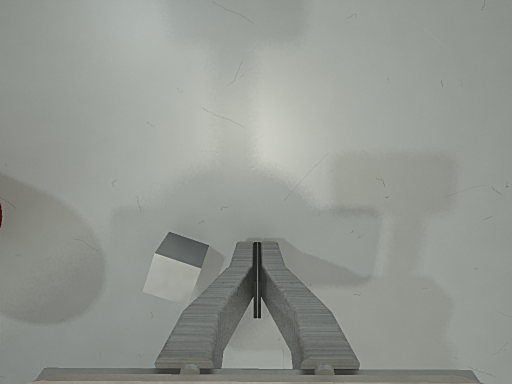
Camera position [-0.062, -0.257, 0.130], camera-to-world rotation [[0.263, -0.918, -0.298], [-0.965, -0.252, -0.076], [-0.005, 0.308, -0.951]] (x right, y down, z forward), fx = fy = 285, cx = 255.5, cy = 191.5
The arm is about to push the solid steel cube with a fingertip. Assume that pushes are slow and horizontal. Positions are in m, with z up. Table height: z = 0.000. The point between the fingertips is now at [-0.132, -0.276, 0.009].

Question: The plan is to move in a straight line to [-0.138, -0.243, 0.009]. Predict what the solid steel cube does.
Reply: It slides, and turns counterclockwise by about 25° (seen from above).
